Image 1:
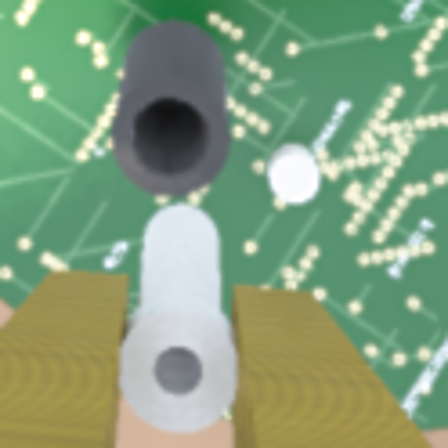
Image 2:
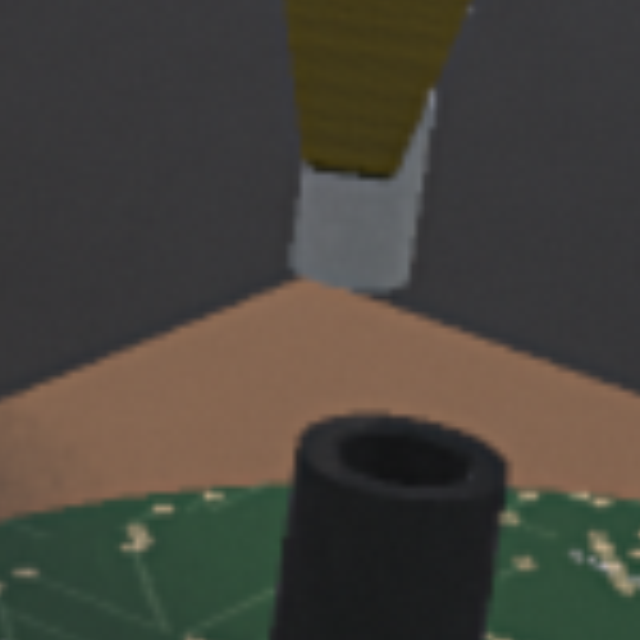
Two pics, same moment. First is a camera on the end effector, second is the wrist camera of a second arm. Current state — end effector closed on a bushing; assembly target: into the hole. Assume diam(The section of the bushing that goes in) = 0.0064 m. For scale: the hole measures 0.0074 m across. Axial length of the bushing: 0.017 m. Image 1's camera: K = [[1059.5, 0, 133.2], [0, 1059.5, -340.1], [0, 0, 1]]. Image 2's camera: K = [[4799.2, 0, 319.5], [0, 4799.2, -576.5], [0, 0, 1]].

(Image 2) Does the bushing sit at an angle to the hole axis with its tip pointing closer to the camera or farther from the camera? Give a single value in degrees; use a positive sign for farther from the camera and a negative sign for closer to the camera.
0
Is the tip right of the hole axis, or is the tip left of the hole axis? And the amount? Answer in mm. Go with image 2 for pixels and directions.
Left, 4.3 mm
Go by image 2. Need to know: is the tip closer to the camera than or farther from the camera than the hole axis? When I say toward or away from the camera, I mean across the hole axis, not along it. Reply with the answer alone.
Closer
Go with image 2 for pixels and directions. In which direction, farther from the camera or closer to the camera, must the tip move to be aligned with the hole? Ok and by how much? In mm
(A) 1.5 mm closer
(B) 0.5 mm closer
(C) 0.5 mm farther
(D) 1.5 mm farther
D
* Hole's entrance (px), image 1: [170, 137]
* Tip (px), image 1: [181, 241]
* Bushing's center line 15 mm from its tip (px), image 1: [178, 351]
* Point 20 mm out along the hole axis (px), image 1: [164, 248]
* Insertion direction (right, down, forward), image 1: [0.06, 0.01, 1.00]
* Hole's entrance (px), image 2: [403, 456]
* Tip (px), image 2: [349, 269]
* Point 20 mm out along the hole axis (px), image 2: [455, 105]
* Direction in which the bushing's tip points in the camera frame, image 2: [-0.14, 0.98, 0.17]
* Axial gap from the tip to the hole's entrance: 10.6 mm
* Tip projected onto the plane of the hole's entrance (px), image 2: [322, 454]
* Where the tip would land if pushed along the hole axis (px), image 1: [182, 183]
